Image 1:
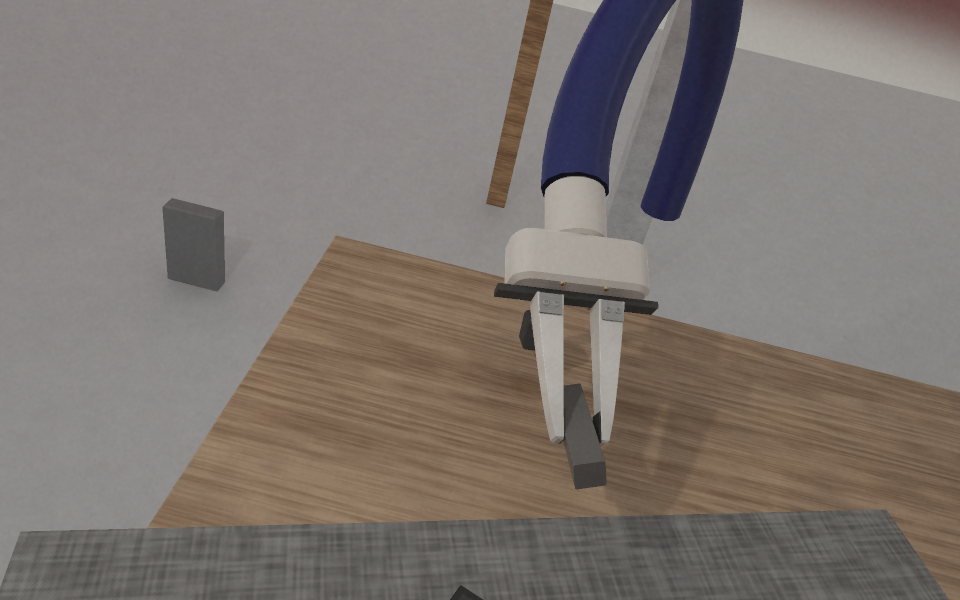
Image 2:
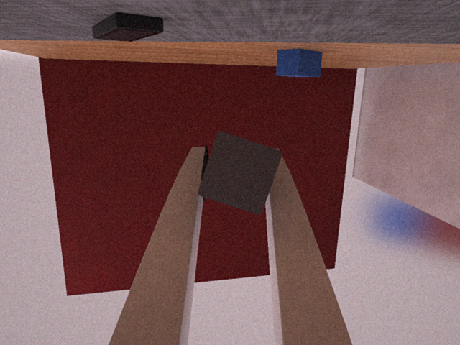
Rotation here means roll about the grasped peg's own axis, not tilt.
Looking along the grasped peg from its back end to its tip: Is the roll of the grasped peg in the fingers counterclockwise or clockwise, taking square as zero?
Clockwise

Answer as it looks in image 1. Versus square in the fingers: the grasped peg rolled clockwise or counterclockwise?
Counterclockwise

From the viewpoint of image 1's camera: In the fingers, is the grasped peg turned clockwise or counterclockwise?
Counterclockwise
